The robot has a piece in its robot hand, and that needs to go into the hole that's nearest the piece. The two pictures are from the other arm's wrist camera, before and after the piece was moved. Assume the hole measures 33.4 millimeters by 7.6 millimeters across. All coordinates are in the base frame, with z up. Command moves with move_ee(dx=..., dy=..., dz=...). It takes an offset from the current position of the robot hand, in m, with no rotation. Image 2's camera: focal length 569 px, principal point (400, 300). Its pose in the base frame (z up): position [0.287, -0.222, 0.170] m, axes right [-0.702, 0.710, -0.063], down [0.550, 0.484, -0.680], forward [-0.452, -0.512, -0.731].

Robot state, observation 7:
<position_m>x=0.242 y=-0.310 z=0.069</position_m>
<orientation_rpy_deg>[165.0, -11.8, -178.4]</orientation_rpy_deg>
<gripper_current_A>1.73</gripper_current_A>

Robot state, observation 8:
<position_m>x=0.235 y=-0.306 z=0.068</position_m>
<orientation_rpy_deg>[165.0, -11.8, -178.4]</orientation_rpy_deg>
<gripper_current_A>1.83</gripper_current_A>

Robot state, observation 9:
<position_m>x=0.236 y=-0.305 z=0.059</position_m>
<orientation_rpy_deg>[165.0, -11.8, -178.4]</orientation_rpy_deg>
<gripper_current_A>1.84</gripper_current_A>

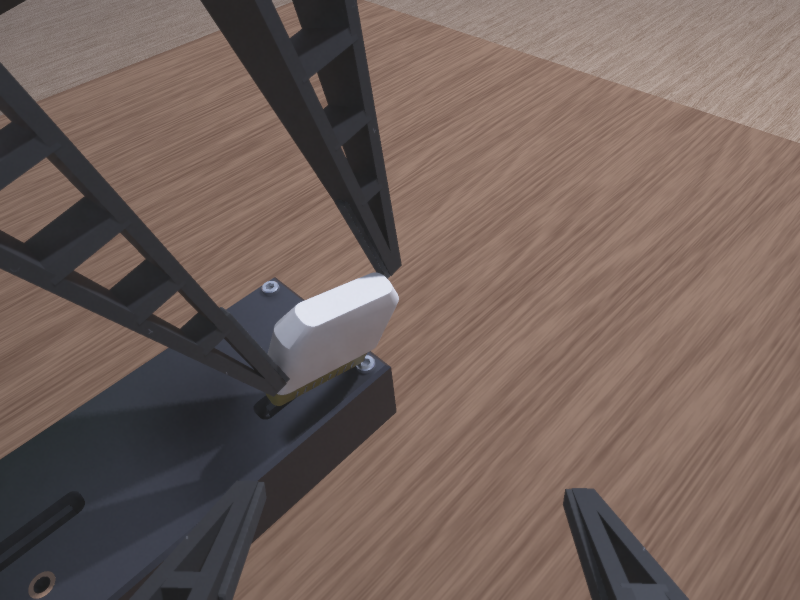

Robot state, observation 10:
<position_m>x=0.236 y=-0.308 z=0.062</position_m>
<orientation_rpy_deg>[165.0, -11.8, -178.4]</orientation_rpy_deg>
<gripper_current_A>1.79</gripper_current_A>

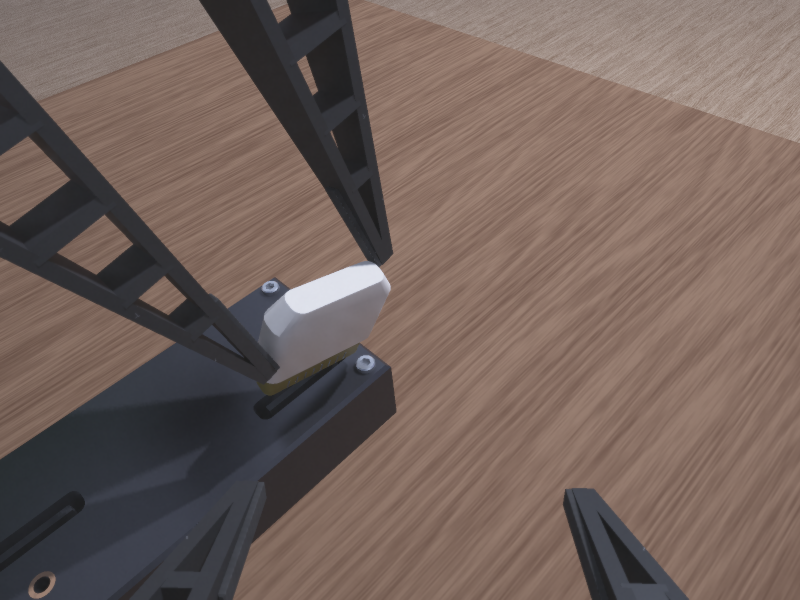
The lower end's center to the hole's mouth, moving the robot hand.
move_ee(dx=0.002, dy=-0.004, dz=-0.010)

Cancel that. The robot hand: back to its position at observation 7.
move_ee(dx=0.006, dy=-0.002, dz=0.007)

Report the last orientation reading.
[165.0, -11.8, -178.4]

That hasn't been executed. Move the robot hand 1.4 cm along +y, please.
move_ee(dx=0.000, dy=0.014, dz=0.000)
